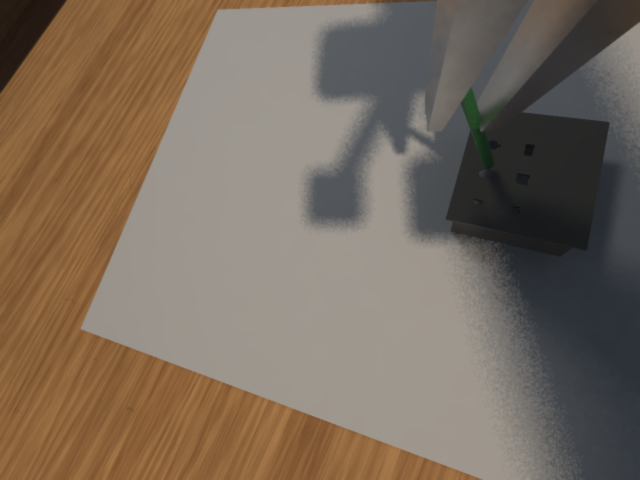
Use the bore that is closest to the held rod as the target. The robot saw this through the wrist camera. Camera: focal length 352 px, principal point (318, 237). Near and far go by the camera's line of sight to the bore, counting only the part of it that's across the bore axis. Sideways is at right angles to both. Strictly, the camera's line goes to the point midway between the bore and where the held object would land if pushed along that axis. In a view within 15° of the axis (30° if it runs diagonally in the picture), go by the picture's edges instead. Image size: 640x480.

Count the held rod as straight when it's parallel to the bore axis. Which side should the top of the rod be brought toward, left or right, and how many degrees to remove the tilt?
Right, 16°
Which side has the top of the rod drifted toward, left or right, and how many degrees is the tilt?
Left, 16°
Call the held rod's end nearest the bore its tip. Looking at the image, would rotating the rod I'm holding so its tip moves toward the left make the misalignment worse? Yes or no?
No
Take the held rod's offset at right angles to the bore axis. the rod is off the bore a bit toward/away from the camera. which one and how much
away, 2.1 mm
